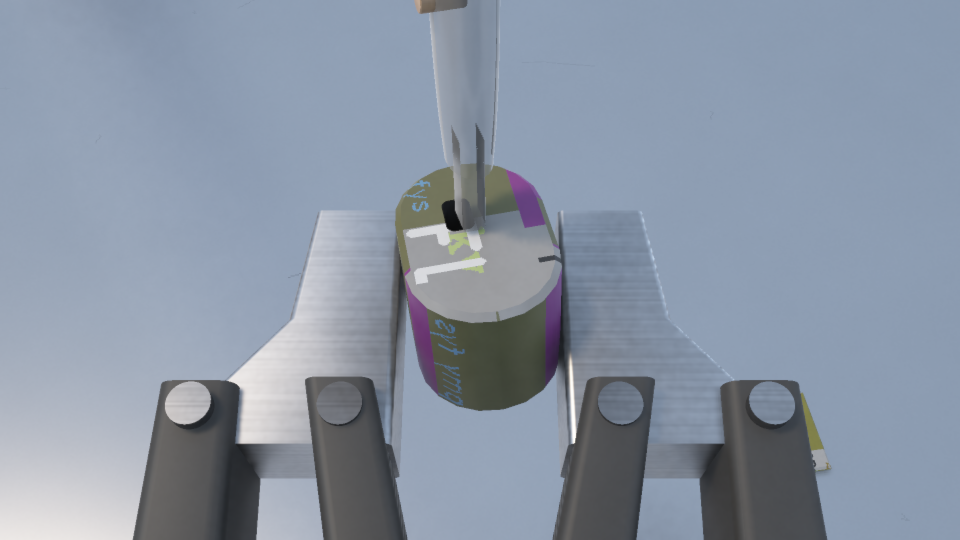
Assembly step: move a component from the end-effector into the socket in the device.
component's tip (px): [470, 218]
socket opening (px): [457, 214]
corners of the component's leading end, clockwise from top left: [453, 208], [476, 204], [487, 228], [464, 233]
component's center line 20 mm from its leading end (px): [465, 53]
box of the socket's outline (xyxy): [441, 198, 474, 231]
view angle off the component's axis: 50.1 deg
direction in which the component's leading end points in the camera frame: [0.02, 0.73, 0.68]
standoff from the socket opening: 0.3 mm
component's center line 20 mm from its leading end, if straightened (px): [458, 63]
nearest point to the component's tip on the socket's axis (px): [457, 212]
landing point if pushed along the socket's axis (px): [470, 220]
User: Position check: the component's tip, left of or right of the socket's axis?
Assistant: right
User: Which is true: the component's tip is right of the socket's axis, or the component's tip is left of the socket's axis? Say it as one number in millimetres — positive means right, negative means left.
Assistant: +1.3
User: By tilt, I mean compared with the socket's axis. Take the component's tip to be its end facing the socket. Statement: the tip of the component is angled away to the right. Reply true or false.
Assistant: false
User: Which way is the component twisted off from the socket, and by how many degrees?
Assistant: Counterclockwise, 5.0°
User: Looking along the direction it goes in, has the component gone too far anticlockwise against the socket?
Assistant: Yes
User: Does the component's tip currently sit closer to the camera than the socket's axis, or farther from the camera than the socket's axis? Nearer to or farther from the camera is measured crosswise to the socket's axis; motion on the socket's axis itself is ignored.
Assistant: closer
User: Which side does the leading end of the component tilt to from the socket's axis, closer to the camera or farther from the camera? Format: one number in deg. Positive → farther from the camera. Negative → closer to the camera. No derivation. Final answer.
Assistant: -4.3
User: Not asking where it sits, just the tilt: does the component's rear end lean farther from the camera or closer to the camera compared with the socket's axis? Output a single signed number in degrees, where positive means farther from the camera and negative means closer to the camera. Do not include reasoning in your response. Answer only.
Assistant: +4.3
